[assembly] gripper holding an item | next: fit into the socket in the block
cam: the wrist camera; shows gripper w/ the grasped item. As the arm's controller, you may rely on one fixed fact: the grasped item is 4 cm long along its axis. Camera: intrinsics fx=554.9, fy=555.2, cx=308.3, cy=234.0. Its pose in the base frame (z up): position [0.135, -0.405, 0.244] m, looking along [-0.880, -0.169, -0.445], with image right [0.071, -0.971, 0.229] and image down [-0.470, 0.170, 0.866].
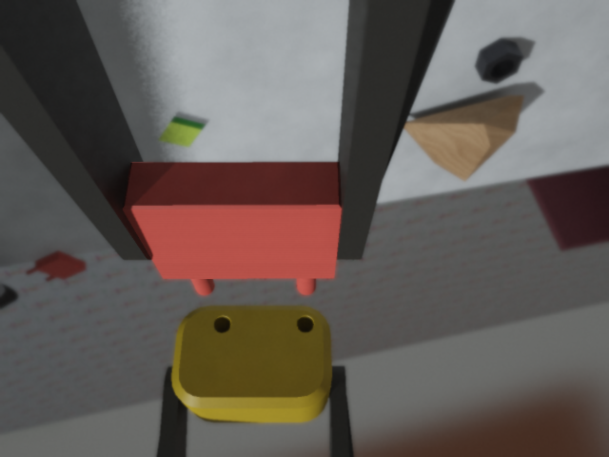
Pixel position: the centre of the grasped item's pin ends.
(256, 287)

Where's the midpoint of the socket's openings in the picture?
(263, 324)

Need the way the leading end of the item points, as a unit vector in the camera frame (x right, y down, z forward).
[0.00, 0.47, 0.88]

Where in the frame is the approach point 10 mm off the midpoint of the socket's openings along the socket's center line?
(261, 310)

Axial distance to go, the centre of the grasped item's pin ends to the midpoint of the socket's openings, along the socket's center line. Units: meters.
0.0281 m

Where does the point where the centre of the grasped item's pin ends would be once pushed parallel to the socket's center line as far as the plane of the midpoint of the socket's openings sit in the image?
(264, 329)

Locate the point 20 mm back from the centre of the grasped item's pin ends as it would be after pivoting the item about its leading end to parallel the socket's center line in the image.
(247, 244)

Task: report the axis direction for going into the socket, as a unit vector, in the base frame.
[-1.00, -0.07, 0.01]

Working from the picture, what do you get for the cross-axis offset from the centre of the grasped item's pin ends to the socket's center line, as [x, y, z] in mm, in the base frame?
[0.0, 0.0, -1.3]

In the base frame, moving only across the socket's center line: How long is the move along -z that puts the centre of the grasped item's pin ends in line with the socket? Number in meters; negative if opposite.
0.0013

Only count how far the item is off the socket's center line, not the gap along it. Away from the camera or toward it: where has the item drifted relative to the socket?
Toward it
